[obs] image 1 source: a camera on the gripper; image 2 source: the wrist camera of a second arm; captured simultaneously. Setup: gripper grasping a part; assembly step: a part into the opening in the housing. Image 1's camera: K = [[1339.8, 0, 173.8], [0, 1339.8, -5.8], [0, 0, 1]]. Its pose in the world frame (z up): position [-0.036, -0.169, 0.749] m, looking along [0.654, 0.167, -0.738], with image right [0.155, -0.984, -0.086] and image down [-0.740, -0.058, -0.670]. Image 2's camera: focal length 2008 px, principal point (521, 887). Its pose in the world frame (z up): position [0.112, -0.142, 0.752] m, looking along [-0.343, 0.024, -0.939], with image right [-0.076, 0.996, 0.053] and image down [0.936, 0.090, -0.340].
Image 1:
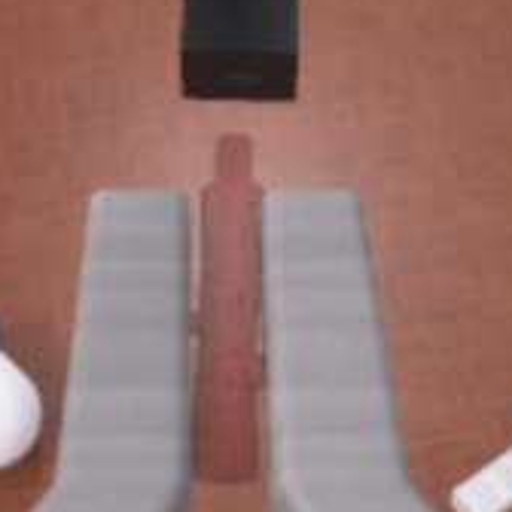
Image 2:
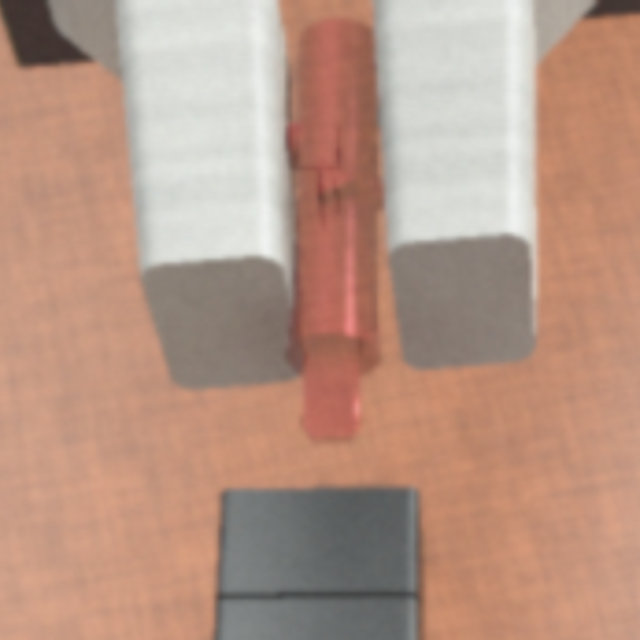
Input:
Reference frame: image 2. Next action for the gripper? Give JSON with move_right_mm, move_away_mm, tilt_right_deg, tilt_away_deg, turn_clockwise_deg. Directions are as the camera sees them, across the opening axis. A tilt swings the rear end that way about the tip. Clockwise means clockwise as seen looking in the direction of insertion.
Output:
{"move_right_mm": -0.2, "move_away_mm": -0.2, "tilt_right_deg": 0, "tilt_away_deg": 0, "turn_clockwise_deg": 0}

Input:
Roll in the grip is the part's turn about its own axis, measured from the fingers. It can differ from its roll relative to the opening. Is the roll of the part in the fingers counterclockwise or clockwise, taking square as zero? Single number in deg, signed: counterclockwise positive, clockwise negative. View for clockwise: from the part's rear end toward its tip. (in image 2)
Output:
2

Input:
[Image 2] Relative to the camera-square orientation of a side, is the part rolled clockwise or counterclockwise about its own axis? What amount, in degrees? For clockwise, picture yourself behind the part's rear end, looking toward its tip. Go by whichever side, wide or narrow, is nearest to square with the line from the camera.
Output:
clockwise, 6 degrees

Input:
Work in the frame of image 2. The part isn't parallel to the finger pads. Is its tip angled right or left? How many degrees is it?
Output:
left, 3 degrees

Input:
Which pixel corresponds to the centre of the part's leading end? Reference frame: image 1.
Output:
(235, 135)

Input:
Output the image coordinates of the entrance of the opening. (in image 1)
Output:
(238, 76)

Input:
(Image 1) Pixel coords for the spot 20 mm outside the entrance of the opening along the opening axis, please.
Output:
(231, 251)

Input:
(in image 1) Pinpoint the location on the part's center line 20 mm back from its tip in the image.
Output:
(228, 322)

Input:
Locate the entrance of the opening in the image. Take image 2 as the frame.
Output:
(325, 529)

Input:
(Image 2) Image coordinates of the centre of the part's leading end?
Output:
(330, 439)

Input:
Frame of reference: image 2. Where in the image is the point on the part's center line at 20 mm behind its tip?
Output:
(336, 197)

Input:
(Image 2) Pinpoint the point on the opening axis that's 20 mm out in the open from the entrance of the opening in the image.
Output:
(333, 276)

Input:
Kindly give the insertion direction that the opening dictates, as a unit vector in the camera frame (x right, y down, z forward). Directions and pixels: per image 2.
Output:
[0.01, 0.92, -0.40]

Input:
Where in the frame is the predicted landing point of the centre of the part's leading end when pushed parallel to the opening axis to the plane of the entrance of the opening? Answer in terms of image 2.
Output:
(328, 530)

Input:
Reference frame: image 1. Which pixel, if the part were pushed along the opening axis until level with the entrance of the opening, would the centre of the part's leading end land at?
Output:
(237, 77)

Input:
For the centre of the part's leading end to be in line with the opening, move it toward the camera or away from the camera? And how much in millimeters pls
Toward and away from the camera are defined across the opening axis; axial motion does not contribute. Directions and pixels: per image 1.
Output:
toward, 0.2 mm

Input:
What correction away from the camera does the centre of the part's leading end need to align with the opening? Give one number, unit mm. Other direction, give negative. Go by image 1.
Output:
-0.2
